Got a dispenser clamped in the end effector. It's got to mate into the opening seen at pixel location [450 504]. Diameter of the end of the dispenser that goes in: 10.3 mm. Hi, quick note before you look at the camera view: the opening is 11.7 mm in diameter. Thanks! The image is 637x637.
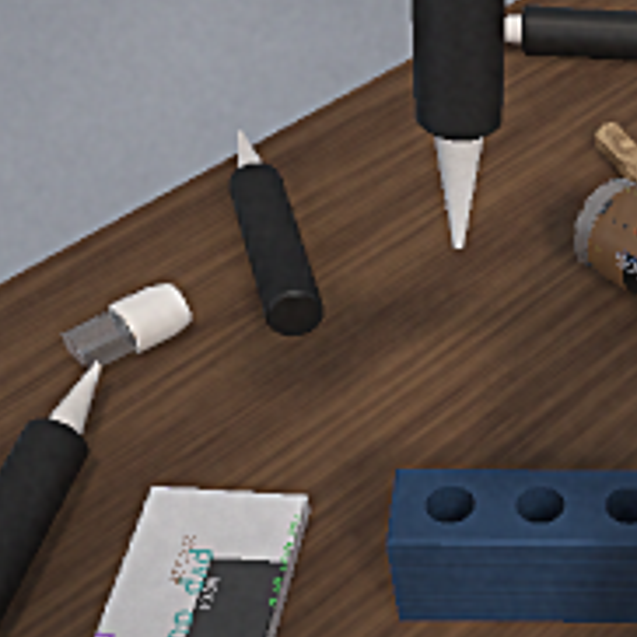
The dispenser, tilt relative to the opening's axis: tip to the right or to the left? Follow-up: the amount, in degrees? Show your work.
Tip at (458, 245)
50 mm back along its center line: (458, 13)
If it were straight, that would be at (438, 20)
The difference has a component of 21.2 px to the right
At about 5.57 px/mm, that's 21.2 / 5.57 = 3.8 mm
Its top leans asin(3.8 / 50) = 4° that way, so its tip points to the left
So: 4° left
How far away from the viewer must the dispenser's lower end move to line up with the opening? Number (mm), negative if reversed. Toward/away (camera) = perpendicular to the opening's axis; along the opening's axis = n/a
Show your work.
Tip at (458, 245), opening at (450, 504)
Gap along the axis ≈ 63.9 mm
Pushed straight in, it lands at (477, 458)
Its miss has a component of 43.2 px away from the viewer
Scale that way ≈ 3.06 px/mm
Offset = 43.2 / 3.06 = 14.1 mm
So: -14.1
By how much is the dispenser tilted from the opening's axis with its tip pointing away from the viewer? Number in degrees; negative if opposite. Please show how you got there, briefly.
If it were straight, the dispenser would be seen about 52° from end-on
It's seen about 55° from end-on
Its top leans 55 - 52 = 3° away from the viewer, so its tip points toward the viewer
So: -3
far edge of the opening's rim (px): (448, 486)
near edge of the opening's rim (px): (452, 523)
